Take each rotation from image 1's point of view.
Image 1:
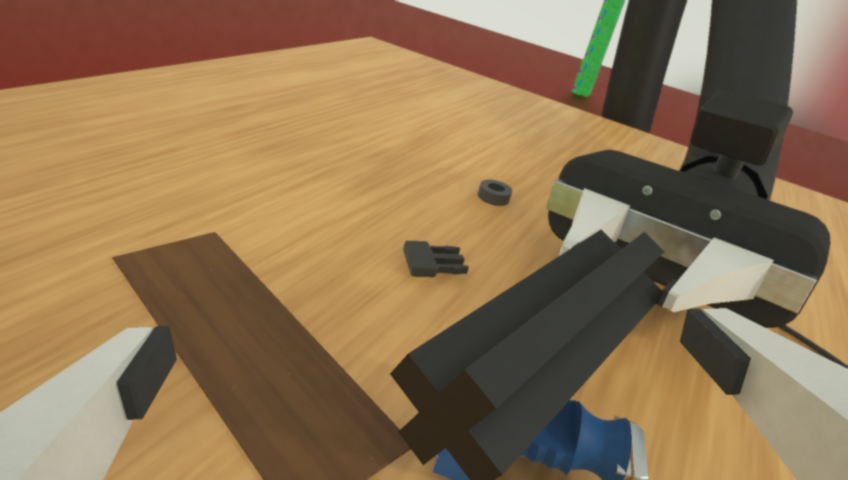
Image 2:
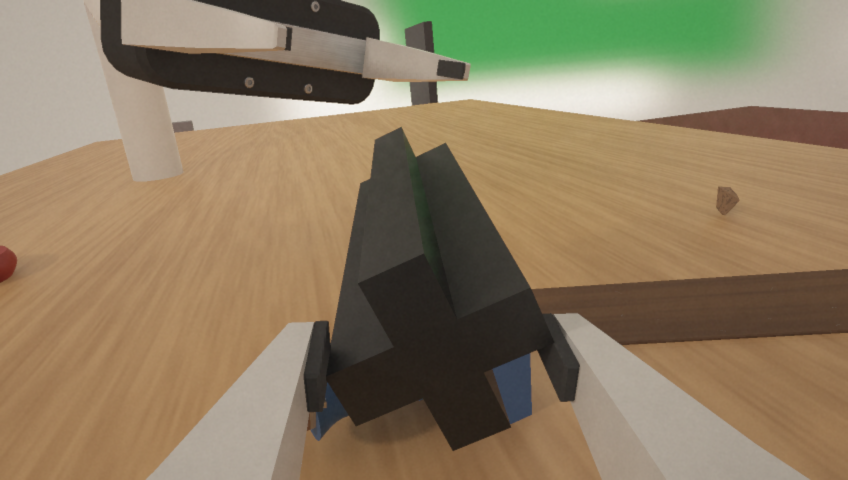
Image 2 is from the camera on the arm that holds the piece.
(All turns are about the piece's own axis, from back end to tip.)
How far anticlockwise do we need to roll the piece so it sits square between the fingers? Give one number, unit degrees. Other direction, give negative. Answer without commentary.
+25

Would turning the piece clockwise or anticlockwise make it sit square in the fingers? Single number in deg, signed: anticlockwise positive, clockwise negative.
+25
